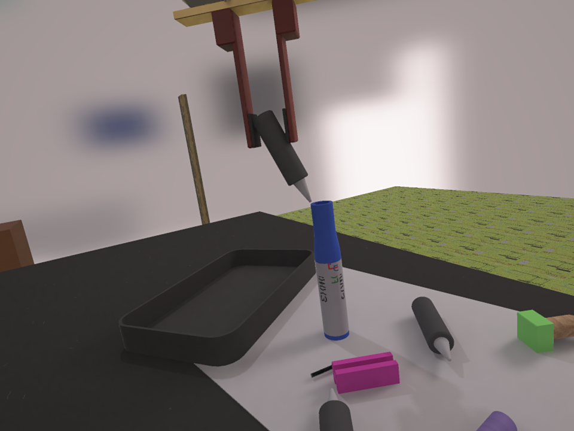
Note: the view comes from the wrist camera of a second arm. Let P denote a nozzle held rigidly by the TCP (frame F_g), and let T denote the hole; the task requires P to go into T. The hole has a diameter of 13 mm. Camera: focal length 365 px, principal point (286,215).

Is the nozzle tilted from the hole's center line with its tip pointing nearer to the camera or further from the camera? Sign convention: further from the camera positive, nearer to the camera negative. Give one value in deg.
-6
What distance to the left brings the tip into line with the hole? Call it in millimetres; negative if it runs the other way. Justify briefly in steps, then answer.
Tip at (310,202), hole at (321,202)
Gap along the axis ≈ 0.6 mm
Pushed straight in, it lands at (310,202)
Its miss has a component of 10.5 px to the left
Scale that way ≈ 1.25 px/mm
Offset = 10.5 / 1.25 = 8.4 mm
Answer: -8.4
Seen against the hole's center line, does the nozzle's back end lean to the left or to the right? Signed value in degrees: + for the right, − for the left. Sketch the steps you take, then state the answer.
Tip at (310,202)
50 mm back along its center line: (280,147)
If it were straight, that would be at (303,139)
The difference has a component of 24.2 px to the left
At about 1.26 px/mm, that's 24.2 / 1.26 = 19.2 mm
Its back end leans asin(19.2 / 50) = 23° that way, so its tip points to the right
Answer: -23
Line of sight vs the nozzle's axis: 86 degrees
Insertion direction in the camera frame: [0.13, 0.97, 0.21]
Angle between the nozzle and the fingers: 23 degrees
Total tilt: 23 degrees
